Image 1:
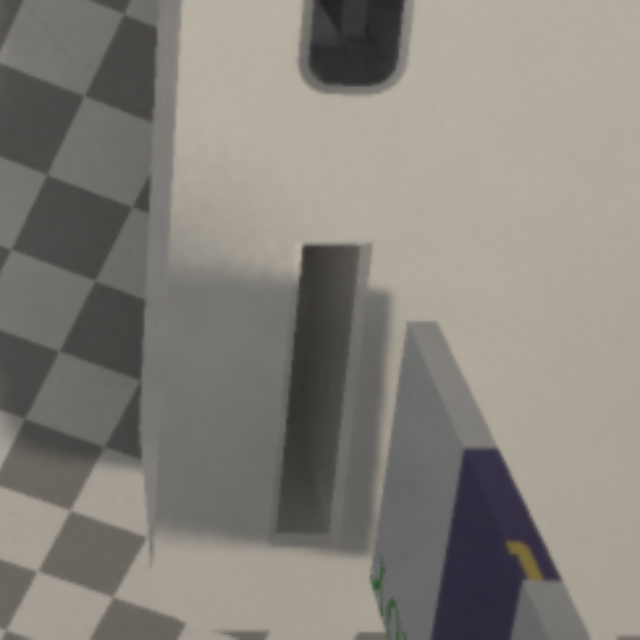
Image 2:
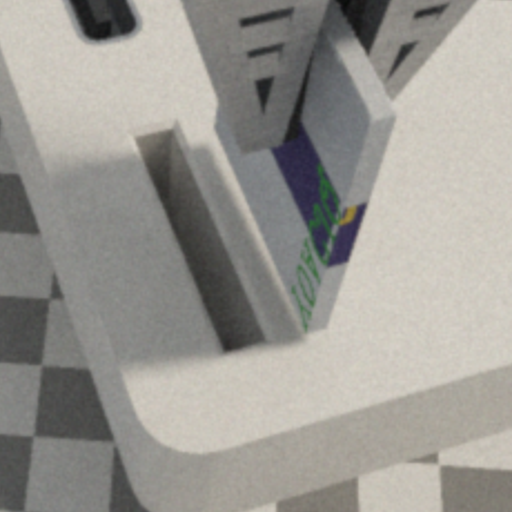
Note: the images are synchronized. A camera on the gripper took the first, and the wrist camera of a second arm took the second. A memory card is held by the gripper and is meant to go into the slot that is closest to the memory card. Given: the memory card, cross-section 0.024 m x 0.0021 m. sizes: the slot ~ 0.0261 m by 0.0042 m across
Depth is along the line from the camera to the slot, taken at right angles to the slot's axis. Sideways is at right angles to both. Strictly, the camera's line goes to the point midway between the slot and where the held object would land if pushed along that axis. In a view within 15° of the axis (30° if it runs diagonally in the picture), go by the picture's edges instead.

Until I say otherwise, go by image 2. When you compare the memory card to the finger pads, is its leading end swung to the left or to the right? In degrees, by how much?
0 degrees
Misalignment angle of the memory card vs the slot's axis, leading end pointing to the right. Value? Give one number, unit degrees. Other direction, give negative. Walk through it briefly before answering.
Leading end at [267, 225]
10 mm back along its center line: [281, 163]
If it were straight, that would be at [279, 160]
The difference has a component of 2.4 px to the right
At about 11.4 px/mm, that's 2.4 / 11.4 = 0.2 mm
Its back end leans asin(0.2 / 10) = 1° that way, so its leading end points to the left
So: -1
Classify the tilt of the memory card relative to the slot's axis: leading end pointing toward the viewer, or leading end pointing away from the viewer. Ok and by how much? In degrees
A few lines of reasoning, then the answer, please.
Leading end at [267, 225]
10 mm back along its center line: [281, 163]
If it were straight, that would be at [279, 160]
The difference has a component of 3.0 px toward the viewer
At about 8.97 px/mm, that's 3.0 / 8.97 = 0.3 mm
Its back end leans asin(0.3 / 10) = 2° that way, so its leading end points away from the viewer
So: 2 degrees away
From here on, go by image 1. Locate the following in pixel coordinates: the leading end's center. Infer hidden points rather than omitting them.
[401, 454]
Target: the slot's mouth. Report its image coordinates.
[318, 401]
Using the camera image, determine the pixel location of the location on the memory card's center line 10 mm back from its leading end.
[445, 572]
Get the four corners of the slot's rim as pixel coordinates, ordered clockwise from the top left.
[304, 249], [362, 250], [330, 540], [277, 540]
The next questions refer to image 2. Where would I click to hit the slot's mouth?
[197, 230]
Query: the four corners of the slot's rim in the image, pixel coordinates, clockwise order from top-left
[133, 133], [172, 123], [267, 337], [224, 349]
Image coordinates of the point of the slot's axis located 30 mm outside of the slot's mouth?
[221, 10]
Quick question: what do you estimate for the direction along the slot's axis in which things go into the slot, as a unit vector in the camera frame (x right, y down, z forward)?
[-0.03, 0.56, 0.83]
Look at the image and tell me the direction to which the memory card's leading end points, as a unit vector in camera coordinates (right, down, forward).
[-0.04, 0.53, 0.85]
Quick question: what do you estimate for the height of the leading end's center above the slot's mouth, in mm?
2.2
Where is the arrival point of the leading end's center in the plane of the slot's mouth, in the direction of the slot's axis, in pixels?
[265, 238]
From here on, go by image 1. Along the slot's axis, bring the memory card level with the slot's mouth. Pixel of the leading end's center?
[392, 433]
